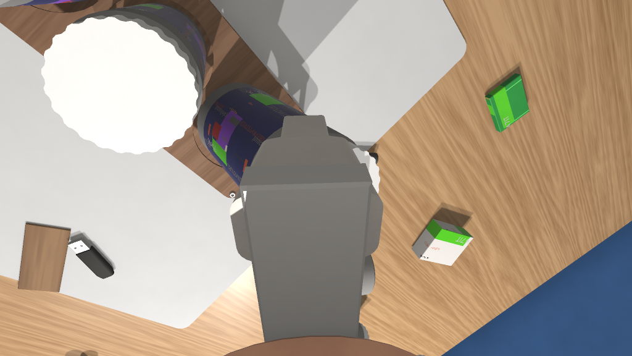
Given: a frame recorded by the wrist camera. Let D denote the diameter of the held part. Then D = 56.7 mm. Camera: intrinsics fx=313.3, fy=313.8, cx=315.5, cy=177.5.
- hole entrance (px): (239, 131)
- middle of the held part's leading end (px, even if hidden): (236, 122)
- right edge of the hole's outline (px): (282, 125)
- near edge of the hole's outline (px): (231, 88)
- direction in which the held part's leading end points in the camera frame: [-0.56, -0.43, 0.71]
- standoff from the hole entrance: 8 mm
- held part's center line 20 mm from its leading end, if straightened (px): (238, 132)
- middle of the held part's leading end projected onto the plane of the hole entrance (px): (235, 118)
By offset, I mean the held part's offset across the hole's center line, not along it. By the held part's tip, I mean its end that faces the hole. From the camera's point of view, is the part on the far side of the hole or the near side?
The near side
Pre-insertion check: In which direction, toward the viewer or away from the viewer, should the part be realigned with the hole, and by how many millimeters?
Away from the viewer, 11 mm
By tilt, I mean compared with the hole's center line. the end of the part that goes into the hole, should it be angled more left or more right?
right
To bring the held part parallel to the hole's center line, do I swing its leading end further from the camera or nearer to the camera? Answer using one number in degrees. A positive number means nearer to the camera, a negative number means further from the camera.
-2
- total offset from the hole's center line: 11 mm
